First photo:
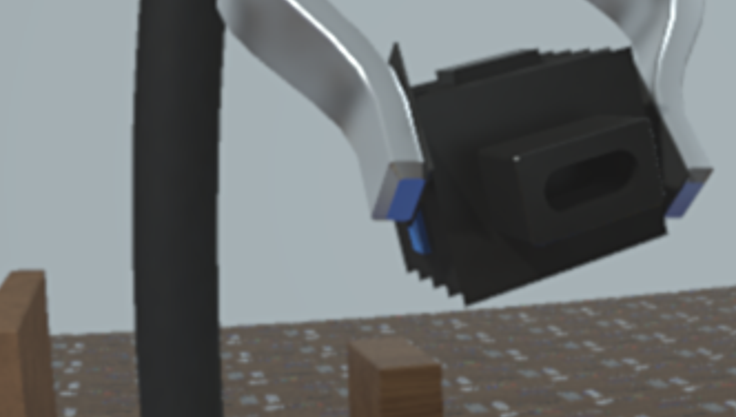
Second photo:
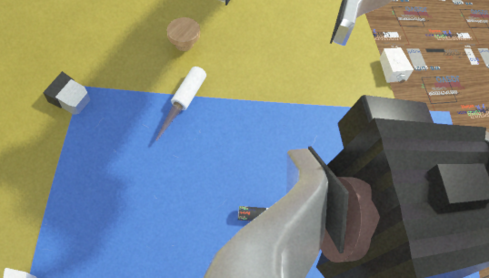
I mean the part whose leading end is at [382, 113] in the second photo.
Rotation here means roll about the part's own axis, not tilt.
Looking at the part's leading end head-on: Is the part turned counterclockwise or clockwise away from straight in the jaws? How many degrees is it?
17° counterclockwise
